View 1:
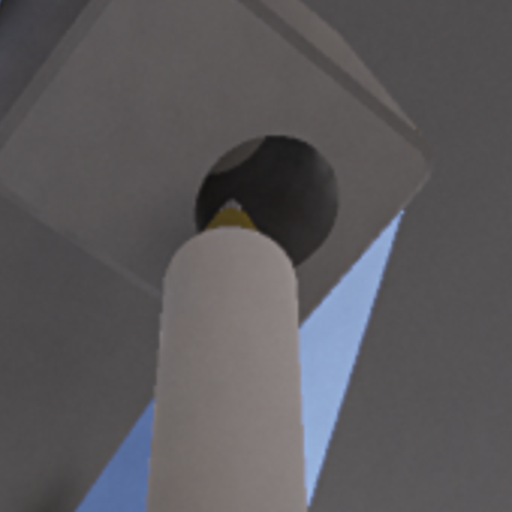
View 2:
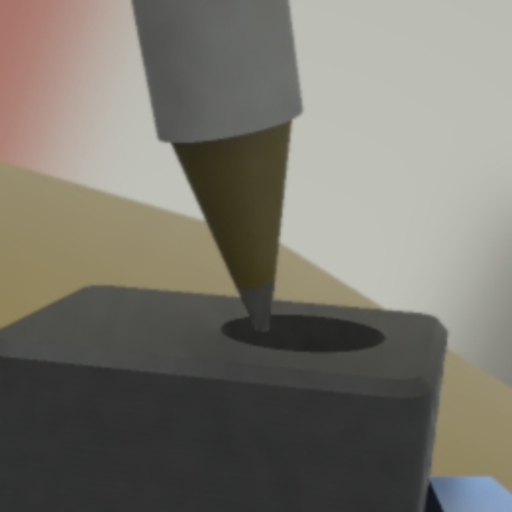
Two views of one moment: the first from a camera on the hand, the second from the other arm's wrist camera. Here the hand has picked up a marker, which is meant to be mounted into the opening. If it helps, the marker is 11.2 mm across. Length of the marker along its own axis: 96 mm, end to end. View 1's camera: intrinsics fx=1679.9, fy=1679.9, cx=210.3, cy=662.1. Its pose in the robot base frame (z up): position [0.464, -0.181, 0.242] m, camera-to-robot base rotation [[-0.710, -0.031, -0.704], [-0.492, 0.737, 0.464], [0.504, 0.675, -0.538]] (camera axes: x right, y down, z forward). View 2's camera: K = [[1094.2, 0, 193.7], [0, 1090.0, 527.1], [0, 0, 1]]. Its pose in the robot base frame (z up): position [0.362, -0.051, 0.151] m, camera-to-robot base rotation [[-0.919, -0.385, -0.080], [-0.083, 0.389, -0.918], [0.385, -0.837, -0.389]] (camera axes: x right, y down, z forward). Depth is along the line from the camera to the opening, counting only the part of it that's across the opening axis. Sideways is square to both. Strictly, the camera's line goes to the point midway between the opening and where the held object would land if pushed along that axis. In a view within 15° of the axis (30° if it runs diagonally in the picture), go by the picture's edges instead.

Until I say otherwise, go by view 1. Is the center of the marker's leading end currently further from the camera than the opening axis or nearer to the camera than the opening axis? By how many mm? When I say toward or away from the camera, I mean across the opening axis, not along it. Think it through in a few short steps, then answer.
View 1: leading end at (231, 205), opening at (267, 207)
View 2: leading end at (262, 329), opening at (302, 332)
Let g be the gap along the axis, d the offset away from view 1's camera, and s the offset to the right in view 1
s ≈ -2.7 mm
In view 1 it looks -1.9 mm out along the axis: 0.47 g + 0.88 d + 0.02 s = -1.9
In view 2 it looks 0.0 mm out along the axis: 0.98 g - 0.11 d + 0.19 s = 0.0
Solving: g = 0.3 mm, d = -2.2 mm
Answer: 2.2 mm nearer
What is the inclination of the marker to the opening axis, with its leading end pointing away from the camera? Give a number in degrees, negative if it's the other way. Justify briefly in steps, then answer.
Leading end at (231, 205)
30 mm back along its center line: (229, 369)
If it were straight, that would be at (320, 365)
The difference has a component of 37.6 px nearer to the camera
At about 10.83 px/mm, that's 37.6 / 10.83 = 3.5 mm
Its back end leans asin(3.5 / 30) = 7° that way, so its leading end points further from the camera
Answer: 7
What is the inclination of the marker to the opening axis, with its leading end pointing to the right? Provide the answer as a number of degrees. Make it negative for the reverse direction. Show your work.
Leading end at (231, 205)
30 mm back along its center line: (229, 369)
If it were straight, that would be at (320, 365)
The difference has a component of 80.5 px to the left
At about 12.88 px/mm, that's 80.5 / 12.88 = 6.2 mm
Its back end leans asin(6.2 / 30) = 12° that way, so its leading end points to the right
Answer: 12
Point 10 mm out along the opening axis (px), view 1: (295, 255)
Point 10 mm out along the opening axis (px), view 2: (311, 209)
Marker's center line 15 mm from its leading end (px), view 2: (233, 145)
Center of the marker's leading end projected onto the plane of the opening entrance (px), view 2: (262, 333)
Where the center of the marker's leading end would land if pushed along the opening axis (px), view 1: (231, 204)
